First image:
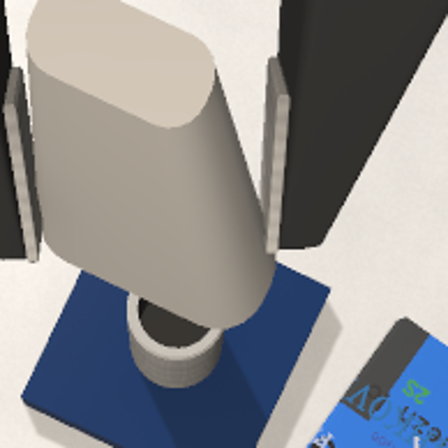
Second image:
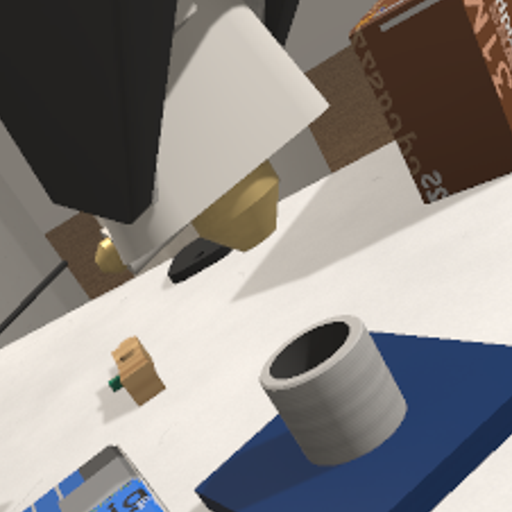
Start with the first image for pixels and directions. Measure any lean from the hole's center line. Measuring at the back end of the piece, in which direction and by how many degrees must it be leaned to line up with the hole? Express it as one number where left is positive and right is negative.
-4°
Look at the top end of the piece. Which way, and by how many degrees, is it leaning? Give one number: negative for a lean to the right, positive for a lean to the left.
+4°
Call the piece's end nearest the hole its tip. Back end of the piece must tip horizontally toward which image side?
Right
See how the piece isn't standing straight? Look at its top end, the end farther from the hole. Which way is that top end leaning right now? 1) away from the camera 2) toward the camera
2
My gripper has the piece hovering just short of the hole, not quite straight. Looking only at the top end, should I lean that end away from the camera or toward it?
Away from the camera.
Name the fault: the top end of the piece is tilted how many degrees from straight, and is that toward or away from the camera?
6 degrees toward the camera
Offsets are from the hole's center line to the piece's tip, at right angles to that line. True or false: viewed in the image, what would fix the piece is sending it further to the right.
True
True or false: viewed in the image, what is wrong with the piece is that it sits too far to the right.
False
